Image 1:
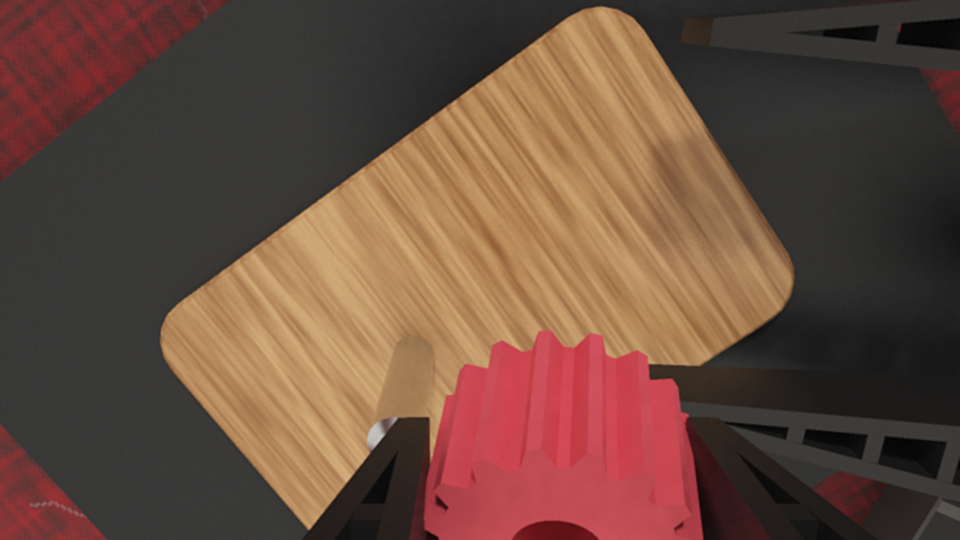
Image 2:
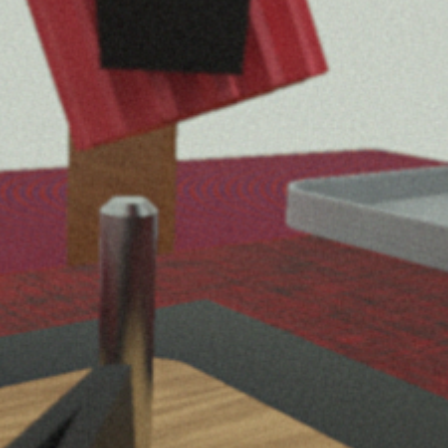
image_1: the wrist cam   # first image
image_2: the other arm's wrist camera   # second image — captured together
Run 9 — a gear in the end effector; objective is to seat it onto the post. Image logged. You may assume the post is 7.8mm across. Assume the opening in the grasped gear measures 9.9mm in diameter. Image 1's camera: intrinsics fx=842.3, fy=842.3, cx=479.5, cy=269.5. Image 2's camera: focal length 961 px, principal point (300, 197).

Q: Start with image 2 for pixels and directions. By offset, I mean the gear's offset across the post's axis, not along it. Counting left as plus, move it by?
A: 9.0 mm

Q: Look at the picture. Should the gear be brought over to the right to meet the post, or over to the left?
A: left

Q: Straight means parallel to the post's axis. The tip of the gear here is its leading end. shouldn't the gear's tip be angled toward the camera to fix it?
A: no

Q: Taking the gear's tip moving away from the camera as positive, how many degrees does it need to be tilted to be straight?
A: 8.2°

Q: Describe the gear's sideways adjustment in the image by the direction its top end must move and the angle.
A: Right, 19.5°

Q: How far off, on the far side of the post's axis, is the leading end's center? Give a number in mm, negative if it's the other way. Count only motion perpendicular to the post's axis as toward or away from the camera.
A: -22.9

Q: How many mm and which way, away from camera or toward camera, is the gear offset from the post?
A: 22.9 mm toward the camera.
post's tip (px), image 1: (393, 447)
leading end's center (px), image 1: (563, 426)
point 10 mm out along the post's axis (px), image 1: (385, 481)
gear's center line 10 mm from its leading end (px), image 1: (560, 489)
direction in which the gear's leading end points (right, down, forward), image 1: [0.12, -0.55, 0.82]
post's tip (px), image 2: (129, 199)
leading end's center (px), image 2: (204, 111)
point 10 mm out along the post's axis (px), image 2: (130, 127)
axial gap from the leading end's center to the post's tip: 14.7 mm
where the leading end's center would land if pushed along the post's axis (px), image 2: (200, 238)
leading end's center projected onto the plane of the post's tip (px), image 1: (553, 382)
